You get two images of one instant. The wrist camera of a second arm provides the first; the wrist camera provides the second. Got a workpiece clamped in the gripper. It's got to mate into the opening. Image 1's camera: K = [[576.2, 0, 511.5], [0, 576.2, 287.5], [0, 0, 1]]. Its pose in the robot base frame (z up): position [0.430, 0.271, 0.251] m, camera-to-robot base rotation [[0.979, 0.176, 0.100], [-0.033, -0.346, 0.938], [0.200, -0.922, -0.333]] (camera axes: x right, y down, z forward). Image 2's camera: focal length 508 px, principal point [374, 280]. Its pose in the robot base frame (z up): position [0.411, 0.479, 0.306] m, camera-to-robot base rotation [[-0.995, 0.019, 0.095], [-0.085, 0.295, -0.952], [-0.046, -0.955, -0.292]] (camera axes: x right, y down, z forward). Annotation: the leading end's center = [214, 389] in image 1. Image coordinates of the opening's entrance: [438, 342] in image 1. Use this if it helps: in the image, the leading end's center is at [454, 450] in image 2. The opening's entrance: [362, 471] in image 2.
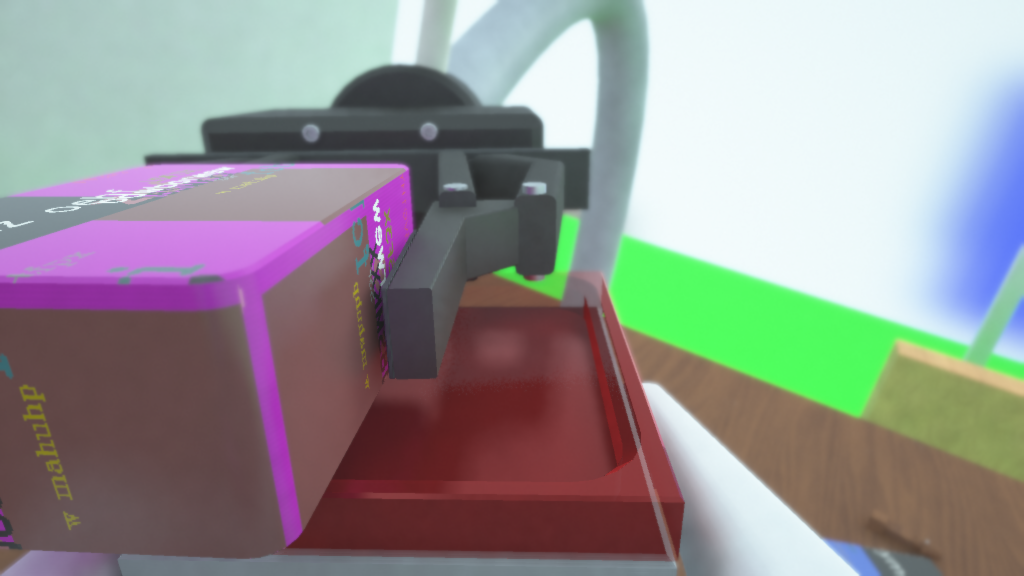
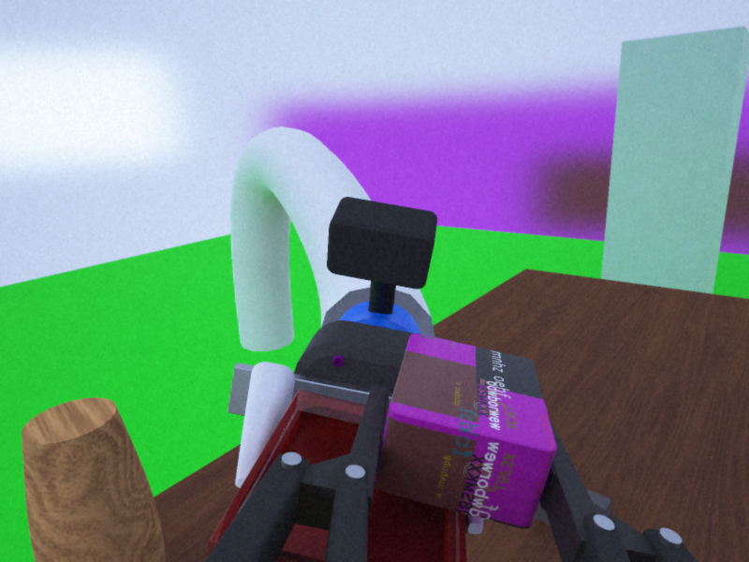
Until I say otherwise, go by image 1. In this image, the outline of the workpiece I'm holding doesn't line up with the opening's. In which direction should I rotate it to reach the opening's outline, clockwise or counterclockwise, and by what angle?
Counterclockwise, 2°.
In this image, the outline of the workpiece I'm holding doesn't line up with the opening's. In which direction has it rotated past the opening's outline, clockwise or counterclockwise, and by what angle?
Clockwise, 2°.
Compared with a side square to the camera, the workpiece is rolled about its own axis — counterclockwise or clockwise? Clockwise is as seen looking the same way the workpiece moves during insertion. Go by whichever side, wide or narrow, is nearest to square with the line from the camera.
clockwise
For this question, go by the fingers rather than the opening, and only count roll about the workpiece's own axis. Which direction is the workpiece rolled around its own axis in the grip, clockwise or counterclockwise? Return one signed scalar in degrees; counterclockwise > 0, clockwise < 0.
-5
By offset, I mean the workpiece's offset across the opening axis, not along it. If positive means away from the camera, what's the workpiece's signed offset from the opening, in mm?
-8 mm
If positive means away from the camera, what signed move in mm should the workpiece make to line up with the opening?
+8 mm
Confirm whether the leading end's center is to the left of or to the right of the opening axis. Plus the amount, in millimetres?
31 mm left
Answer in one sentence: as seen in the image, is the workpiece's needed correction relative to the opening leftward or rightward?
Its needed correction is rightward.
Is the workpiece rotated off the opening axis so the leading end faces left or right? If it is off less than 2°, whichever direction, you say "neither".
neither
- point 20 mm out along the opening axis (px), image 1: [431, 219]
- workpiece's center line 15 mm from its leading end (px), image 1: [191, 281]
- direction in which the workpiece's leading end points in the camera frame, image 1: [0.01, 0.94, 0.35]
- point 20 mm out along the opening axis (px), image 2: [373, 412]
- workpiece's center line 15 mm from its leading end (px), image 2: [464, 409]
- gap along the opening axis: 2 mm
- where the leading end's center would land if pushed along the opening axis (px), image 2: [452, 454]
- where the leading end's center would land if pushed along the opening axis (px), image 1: [217, 401]
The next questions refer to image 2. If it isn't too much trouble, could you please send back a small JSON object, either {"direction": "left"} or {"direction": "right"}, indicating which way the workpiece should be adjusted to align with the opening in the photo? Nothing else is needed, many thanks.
{"direction": "left"}
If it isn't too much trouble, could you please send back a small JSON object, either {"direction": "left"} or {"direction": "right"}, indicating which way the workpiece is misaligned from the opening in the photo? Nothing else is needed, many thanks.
{"direction": "right"}
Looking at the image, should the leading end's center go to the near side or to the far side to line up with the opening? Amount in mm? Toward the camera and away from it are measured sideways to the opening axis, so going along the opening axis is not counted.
20 mm to the near side
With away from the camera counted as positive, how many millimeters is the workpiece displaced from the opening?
20 mm
